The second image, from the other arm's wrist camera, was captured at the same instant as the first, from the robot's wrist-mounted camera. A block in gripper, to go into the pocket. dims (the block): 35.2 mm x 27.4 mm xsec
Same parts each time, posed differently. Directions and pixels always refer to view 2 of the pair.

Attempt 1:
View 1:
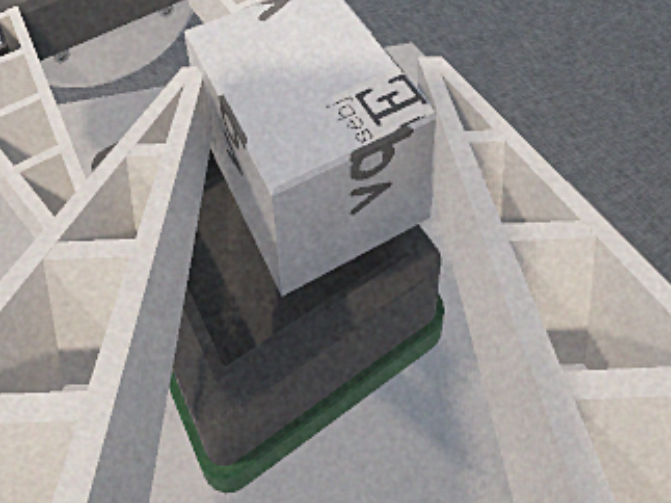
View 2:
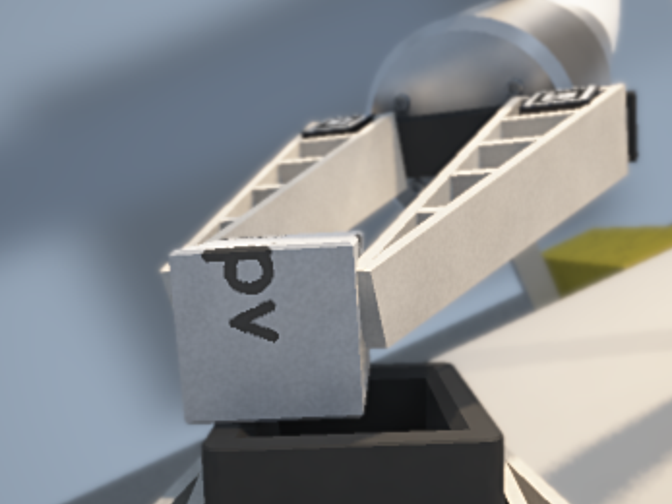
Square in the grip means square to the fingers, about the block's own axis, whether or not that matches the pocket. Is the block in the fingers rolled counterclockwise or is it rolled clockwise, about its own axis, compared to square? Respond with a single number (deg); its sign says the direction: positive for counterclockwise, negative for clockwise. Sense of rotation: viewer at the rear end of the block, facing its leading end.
26

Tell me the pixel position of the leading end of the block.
(290, 390)

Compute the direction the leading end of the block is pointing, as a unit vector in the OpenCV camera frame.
[0.06, 0.99, 0.15]

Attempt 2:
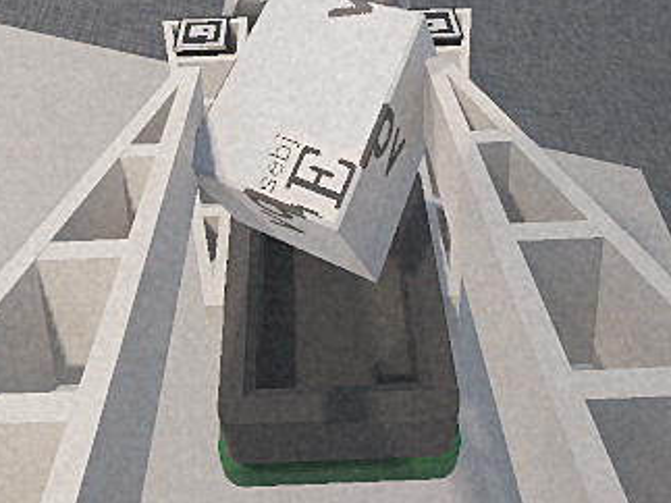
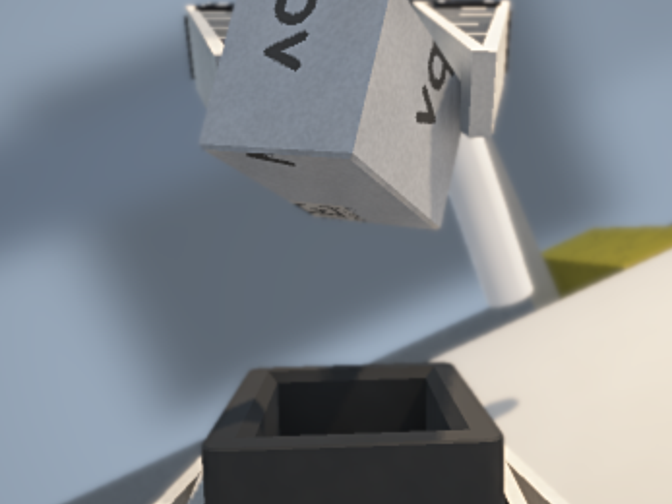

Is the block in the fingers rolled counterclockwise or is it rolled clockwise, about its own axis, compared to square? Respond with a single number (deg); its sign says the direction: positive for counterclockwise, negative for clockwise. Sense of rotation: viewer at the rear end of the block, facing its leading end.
-28

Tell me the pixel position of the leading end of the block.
(328, 193)

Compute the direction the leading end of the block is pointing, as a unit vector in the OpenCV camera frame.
[-0.22, 0.97, -0.11]
